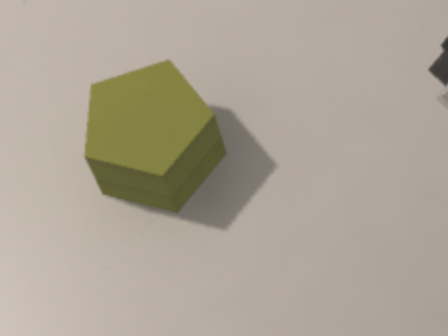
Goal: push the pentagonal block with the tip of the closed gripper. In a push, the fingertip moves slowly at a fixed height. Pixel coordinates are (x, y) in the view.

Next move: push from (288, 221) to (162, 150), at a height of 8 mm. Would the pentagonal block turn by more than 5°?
No.
